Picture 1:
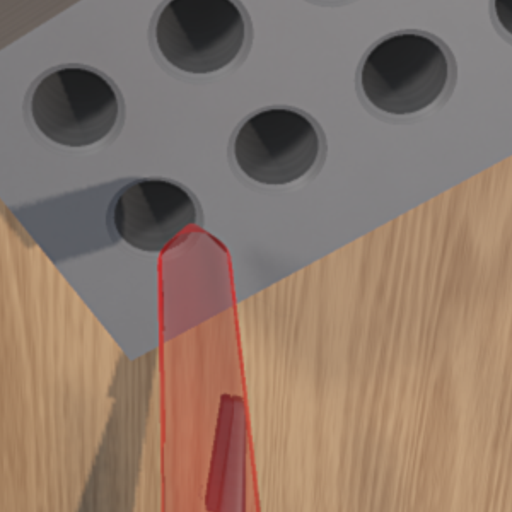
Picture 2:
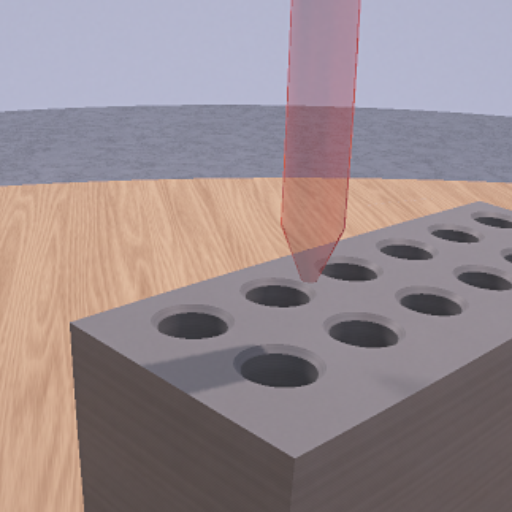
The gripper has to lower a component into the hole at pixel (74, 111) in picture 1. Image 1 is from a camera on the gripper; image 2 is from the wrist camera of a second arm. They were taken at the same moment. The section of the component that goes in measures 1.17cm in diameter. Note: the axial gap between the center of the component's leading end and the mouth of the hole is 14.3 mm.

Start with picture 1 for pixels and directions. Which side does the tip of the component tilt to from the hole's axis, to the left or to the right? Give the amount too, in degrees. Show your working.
Tip at [192, 231]
50 mm back along its center line: [205, 422]
If it were straight, that would be at [205, 422]
The difference has a component of 0.0 px to the left
At about 7.75 px/mm, that's 0.0 / 7.75 = 0.0 mm
Its tail end leans asin(0.0 / 50) = 0° that way
So: 0°
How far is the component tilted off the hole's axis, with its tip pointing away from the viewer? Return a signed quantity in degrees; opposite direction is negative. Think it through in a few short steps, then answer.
If it were straight, the component would be seen about 30° from end-on
It's seen about 30° from end-on
Its tail end leans 30 - 30 = 0°
So: 0
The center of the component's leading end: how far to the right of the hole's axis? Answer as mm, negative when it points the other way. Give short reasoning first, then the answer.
Tip at [192, 231], hole at [74, 111]
Gap along the axis ≈ 14.3 mm
Pushed straight in, it lands at [189, 190]
Its miss has a component of 116.8 px to the right
Scale that way ≈ 5.86 px/mm
Offset = 116.8 / 5.86 = 19.9 mm
So: 19.9
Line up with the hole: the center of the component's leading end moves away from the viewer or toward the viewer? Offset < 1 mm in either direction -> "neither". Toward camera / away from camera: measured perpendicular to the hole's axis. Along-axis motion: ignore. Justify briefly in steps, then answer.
Picture 1: tip at [192, 231], hole at [74, 111]
Picture 2: tip at [309, 280], hole at [192, 320]
Let g be the gap along the axis, d the offset away from picture 1's camera, and s the offset to the right in picture 1
s ≈ 19.9 mm
In picture 1 it looks 17.0 mm out along the axis: 0.41 g + 0.91 d - 0.1 s = 17.0
In picture 2 it looks 7.8 mm out along the axis: 0.91 g - 0.41 d + 0.04 s = 7.8
Solving: g = 14.2 mm, d = 14.5 mm
So: toward
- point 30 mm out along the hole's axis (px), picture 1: [64, 195]
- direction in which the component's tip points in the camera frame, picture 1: [-0.04, -0.47, 0.88]
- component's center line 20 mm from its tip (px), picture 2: [316, 175]
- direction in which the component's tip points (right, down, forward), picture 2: [-0.02, 0.88, 0.47]
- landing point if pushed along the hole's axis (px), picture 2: [303, 349]
